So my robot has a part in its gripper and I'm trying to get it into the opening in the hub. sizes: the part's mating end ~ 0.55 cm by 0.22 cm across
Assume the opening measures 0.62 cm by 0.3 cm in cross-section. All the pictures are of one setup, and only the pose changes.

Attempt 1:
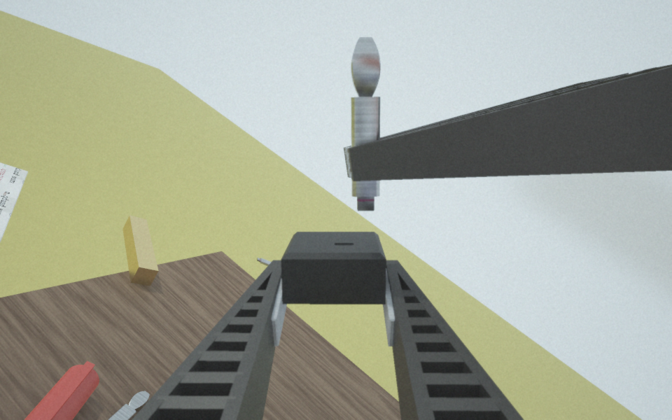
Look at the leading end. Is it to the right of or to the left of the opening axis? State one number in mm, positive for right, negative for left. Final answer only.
7
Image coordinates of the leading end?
[365, 210]

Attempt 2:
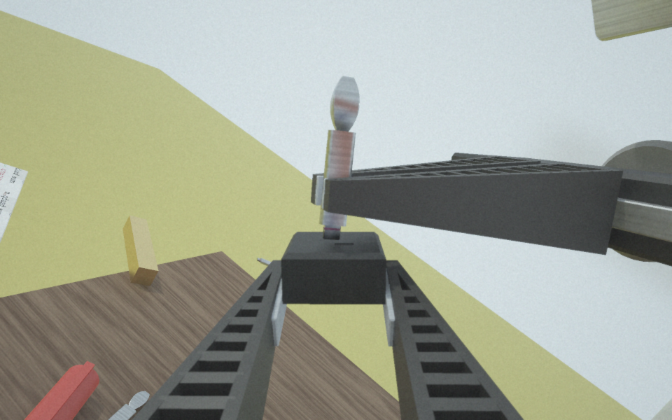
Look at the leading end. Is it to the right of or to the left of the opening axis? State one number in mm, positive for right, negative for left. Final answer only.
-4
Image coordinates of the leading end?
[331, 239]

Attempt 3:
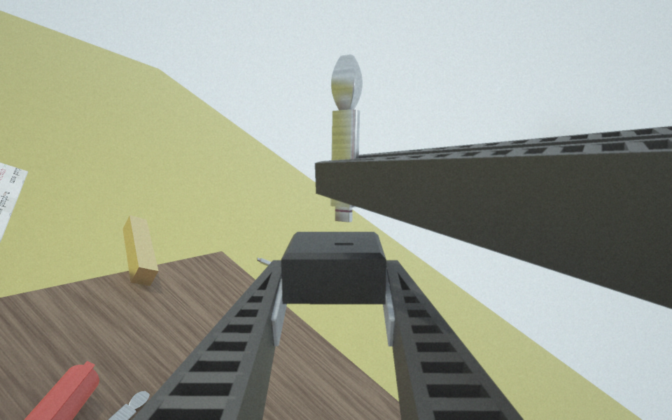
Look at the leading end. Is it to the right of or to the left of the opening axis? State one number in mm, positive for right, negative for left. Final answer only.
0
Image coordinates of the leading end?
[343, 221]

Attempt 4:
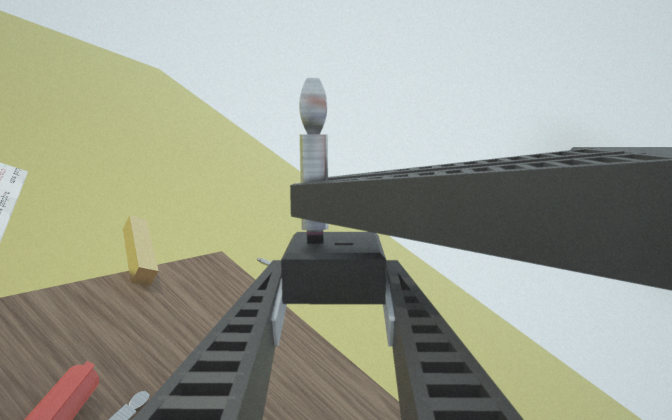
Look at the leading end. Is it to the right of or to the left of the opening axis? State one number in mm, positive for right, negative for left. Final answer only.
-9
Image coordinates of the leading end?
[315, 243]

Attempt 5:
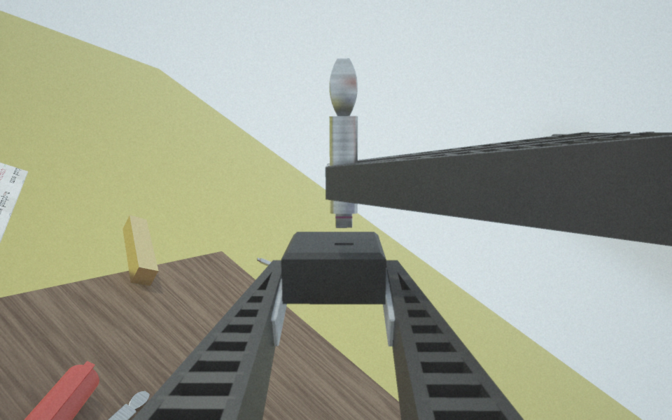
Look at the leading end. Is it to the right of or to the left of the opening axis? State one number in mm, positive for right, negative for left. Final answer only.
0
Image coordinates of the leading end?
[343, 227]

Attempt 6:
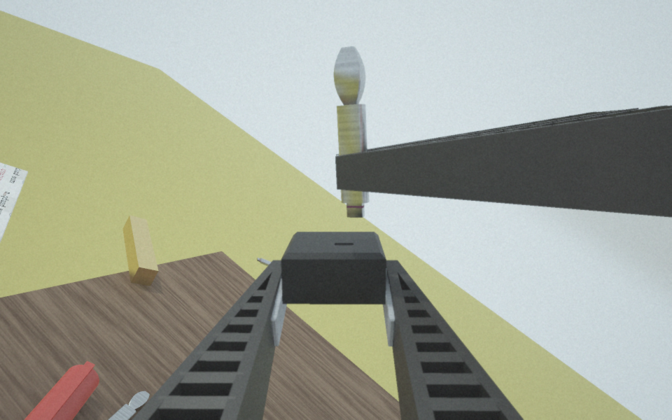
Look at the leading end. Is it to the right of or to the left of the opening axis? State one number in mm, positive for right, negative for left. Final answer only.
4
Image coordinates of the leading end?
[355, 217]

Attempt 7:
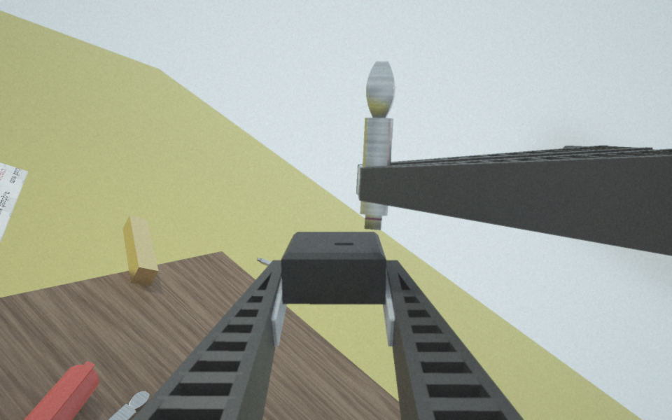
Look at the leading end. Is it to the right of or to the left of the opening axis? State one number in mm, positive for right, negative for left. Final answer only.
9
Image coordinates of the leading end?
[373, 229]

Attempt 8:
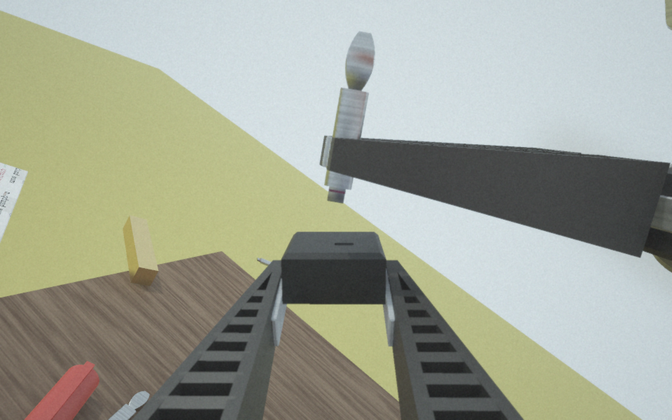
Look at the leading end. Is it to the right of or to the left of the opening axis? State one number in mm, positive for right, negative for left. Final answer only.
-3
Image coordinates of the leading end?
[335, 201]
